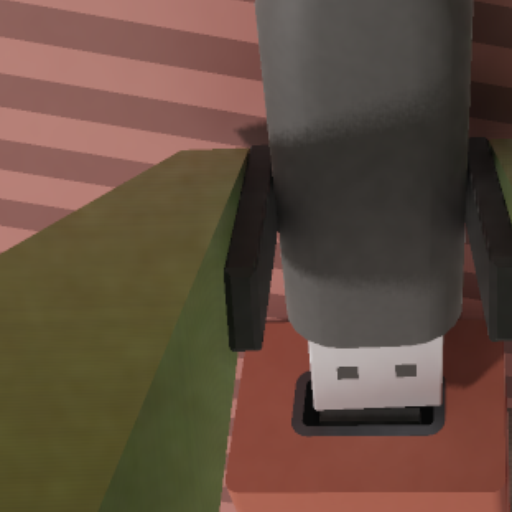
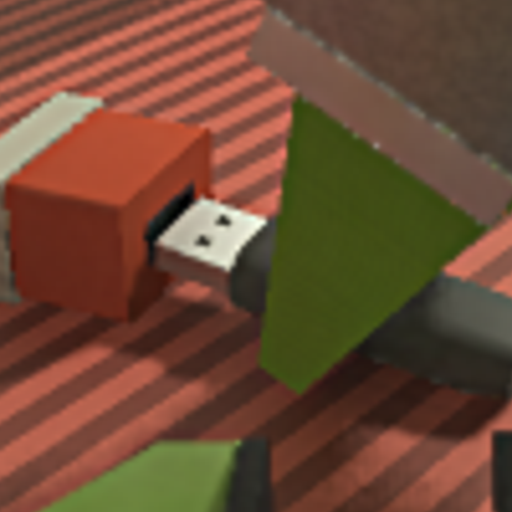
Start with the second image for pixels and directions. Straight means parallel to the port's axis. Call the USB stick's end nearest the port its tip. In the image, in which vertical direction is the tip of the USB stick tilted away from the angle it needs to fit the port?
Up
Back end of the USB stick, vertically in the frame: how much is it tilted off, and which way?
7°, down
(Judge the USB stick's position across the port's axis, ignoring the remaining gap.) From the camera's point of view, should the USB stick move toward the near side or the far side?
Toward the far side.
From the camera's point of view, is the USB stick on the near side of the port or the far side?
The near side.
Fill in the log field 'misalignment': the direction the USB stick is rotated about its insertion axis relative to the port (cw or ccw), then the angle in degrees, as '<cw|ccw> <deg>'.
ccw 5
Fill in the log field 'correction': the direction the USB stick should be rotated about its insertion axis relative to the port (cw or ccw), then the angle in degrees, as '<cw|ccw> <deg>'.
cw 5
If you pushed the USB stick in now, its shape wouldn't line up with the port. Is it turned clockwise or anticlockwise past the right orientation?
It's turned anticlockwise past it.
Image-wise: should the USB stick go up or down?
Up
